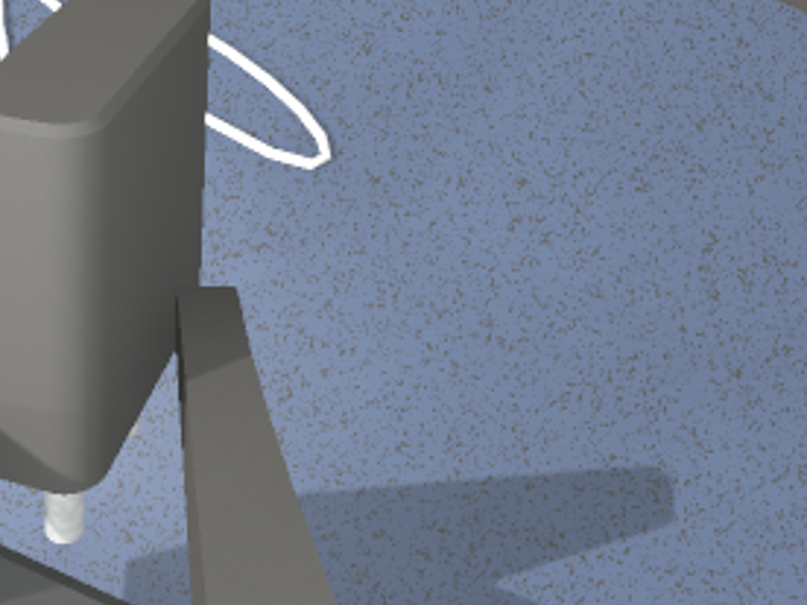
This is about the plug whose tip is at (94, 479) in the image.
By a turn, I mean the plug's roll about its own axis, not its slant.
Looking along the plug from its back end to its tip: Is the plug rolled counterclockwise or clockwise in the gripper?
clockwise

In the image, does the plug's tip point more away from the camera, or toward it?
away

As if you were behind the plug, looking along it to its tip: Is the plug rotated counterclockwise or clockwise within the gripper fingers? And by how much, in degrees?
21° clockwise

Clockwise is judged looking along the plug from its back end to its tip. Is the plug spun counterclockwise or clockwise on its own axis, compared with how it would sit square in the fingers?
clockwise

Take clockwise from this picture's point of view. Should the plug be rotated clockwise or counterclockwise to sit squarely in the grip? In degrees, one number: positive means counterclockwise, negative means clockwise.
+21
